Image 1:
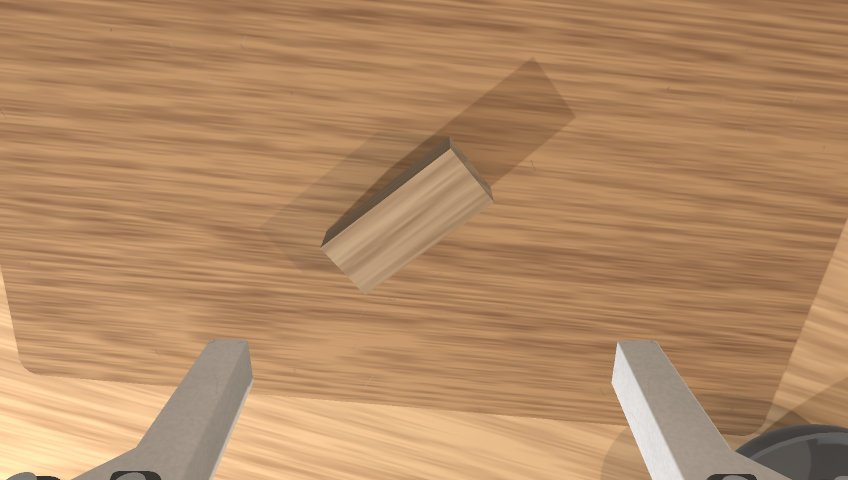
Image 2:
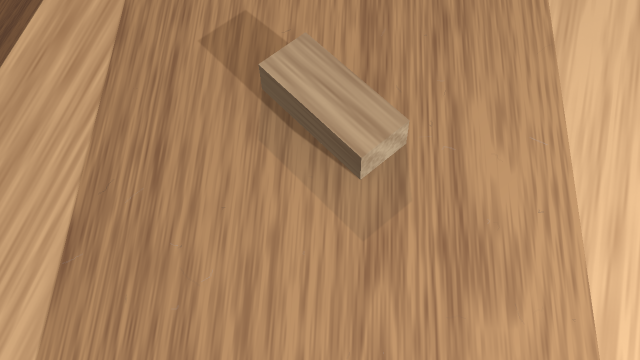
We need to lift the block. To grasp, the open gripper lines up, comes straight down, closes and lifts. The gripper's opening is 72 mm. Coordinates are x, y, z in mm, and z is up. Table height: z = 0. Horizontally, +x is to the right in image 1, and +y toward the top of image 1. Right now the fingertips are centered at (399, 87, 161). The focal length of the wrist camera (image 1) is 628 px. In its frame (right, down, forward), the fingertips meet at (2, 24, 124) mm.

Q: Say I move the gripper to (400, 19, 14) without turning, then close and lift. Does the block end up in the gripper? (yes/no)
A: no
